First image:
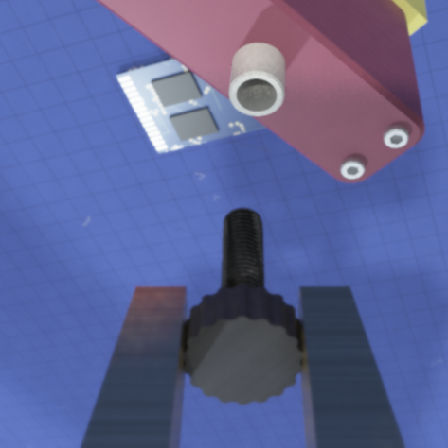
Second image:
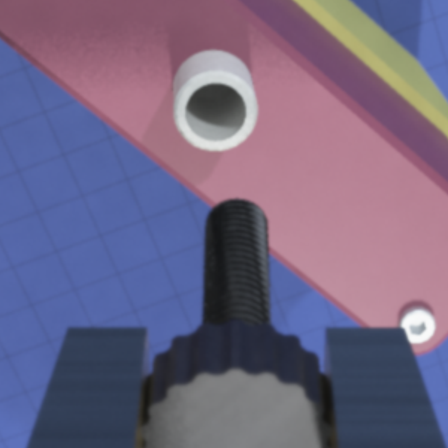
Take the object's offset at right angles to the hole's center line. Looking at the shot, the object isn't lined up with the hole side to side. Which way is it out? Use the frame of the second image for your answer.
Right
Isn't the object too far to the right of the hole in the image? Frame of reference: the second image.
Yes
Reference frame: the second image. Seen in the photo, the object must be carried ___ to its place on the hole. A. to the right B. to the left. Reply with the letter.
B
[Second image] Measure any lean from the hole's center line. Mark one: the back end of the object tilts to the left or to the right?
left
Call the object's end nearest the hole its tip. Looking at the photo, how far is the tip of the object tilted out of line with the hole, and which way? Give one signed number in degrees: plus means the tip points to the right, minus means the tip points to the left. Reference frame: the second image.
4°
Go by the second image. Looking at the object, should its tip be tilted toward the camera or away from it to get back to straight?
away
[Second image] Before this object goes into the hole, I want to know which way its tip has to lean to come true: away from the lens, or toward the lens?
Away from the lens
